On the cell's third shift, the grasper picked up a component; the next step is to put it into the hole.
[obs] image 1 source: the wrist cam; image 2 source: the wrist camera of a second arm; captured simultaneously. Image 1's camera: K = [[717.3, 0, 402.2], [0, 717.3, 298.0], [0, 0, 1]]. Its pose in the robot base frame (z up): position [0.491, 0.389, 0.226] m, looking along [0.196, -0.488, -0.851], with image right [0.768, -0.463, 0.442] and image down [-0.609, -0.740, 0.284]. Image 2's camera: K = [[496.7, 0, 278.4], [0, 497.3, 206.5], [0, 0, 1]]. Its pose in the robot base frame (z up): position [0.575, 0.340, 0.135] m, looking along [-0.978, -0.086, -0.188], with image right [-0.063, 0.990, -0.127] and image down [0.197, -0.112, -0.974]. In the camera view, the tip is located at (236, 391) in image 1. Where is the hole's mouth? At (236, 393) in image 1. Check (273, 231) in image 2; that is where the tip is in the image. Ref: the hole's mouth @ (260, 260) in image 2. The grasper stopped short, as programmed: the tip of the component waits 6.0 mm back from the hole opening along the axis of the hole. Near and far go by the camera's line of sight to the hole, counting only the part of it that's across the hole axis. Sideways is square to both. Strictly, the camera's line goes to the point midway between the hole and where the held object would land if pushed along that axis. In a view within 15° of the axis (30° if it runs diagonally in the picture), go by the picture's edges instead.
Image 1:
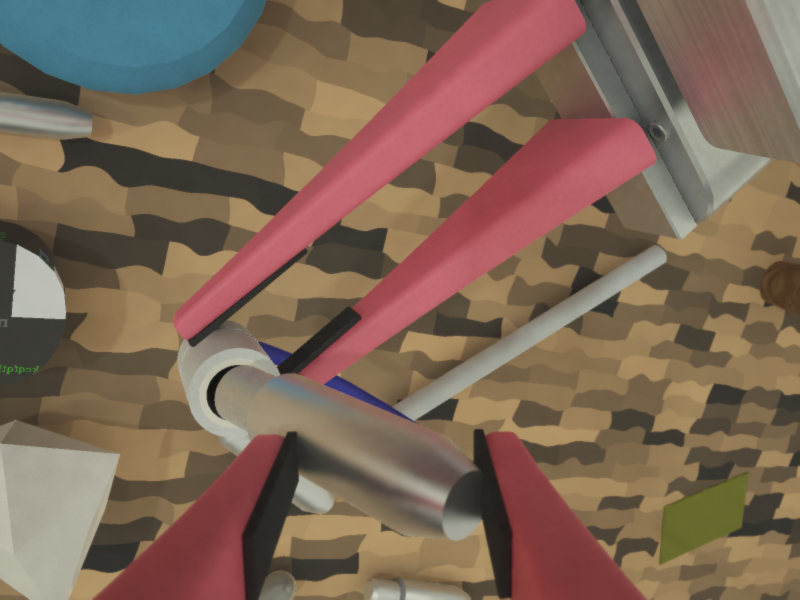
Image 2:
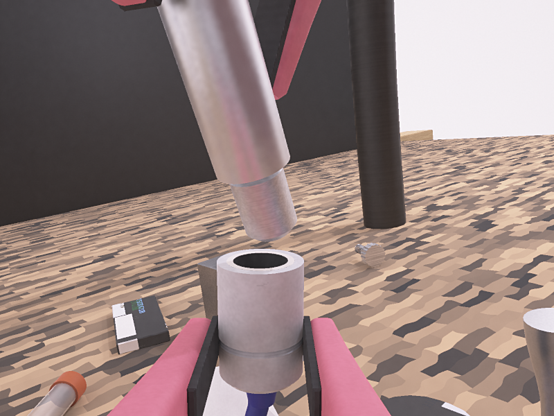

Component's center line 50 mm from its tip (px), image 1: (452, 498)
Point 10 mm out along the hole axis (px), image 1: (246, 411)
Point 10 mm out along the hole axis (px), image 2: (260, 209)
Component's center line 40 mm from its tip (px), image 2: (206, 15)
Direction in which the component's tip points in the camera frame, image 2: [0.25, 0.85, 0.45]
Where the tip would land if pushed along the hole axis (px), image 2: (273, 261)
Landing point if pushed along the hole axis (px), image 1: (231, 380)
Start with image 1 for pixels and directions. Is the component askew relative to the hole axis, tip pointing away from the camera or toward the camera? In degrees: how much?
Toward, 10°
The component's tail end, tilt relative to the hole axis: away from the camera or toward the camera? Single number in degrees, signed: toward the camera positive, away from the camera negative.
-10
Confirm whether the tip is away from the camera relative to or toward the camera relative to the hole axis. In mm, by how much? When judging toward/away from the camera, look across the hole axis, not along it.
Toward, 2.6 mm
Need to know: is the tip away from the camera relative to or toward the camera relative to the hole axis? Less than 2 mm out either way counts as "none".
Toward
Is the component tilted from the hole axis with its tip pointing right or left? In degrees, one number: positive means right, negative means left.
-20
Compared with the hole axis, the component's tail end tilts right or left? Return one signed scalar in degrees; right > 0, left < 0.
20
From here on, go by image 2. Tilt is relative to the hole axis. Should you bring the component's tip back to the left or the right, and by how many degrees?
The left, 15°
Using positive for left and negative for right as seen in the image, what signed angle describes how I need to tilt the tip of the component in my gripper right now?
15°
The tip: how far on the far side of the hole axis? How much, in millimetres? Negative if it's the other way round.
-0.8
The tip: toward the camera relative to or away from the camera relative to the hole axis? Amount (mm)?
Toward, 0.8 mm
